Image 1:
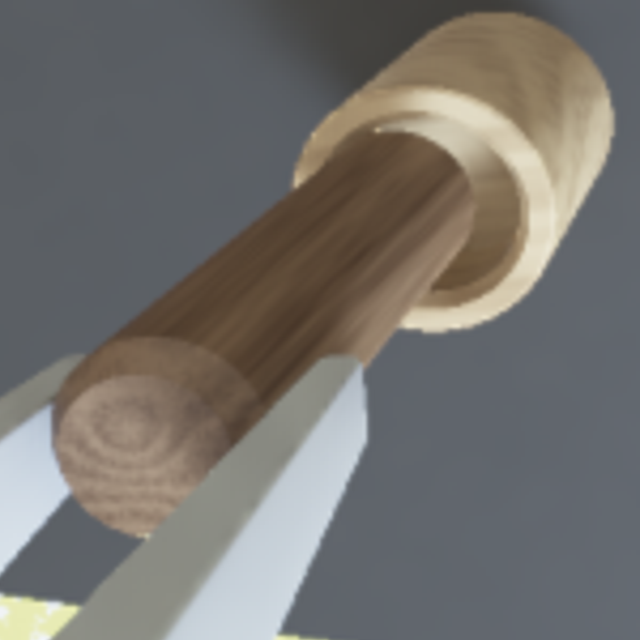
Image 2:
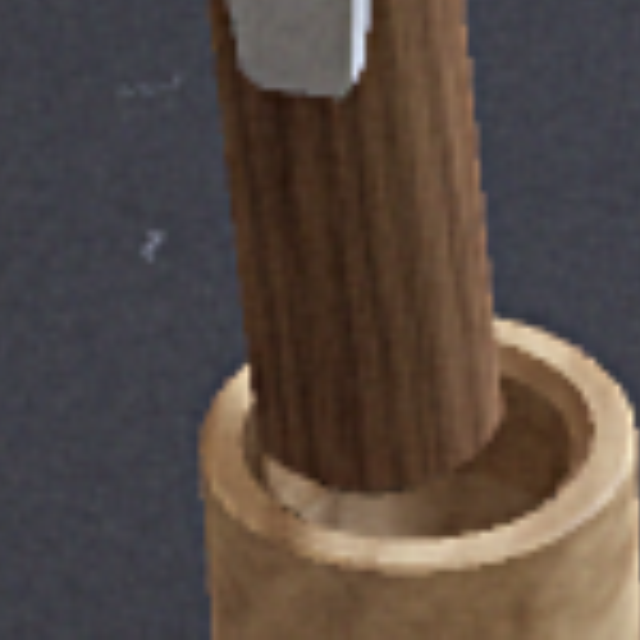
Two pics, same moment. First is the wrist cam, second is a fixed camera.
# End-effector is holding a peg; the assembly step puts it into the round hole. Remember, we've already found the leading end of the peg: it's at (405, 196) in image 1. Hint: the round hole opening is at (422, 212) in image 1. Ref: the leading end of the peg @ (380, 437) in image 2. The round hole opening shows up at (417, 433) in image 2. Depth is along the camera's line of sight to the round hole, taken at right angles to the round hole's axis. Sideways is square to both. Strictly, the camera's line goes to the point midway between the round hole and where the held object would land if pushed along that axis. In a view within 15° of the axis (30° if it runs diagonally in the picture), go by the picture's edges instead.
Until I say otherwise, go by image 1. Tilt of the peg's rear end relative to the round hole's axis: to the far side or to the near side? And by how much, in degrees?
near side, 1.5 deg

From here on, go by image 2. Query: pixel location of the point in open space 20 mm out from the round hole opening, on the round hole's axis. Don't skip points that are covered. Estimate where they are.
(403, 174)

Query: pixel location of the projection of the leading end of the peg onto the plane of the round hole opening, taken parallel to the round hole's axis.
(380, 442)

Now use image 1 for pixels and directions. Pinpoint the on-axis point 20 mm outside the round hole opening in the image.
(333, 317)

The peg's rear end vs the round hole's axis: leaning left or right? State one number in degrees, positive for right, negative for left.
-1.8

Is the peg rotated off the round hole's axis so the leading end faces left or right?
right

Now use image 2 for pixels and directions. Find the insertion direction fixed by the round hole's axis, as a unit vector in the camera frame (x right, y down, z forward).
[0.07, 0.89, 0.44]

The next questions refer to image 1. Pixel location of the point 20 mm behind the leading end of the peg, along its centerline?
(311, 291)

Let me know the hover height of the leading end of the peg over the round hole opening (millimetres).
0.4 mm

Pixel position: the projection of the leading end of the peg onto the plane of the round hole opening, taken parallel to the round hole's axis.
(407, 194)
